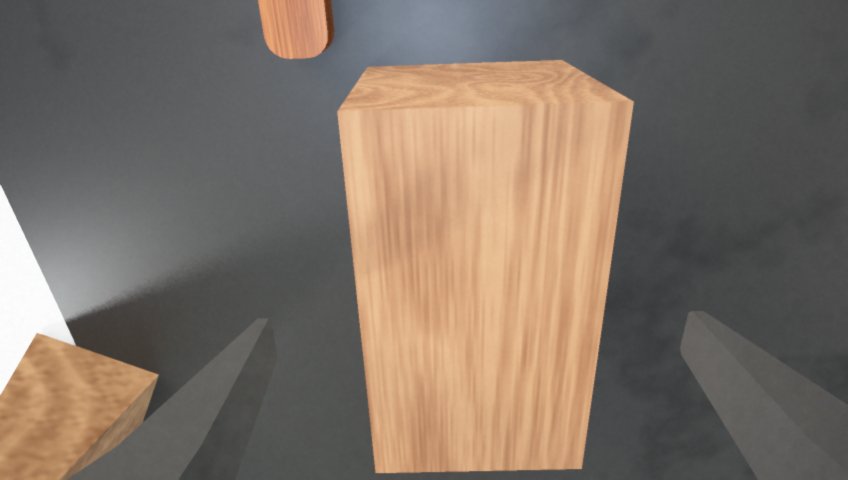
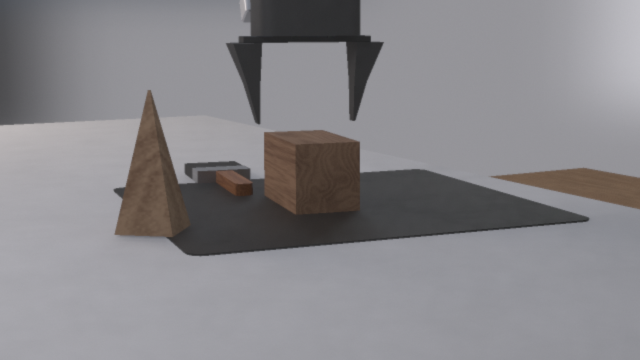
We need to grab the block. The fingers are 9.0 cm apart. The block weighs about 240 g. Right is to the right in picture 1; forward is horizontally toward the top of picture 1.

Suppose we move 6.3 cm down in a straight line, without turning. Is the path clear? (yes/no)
yes
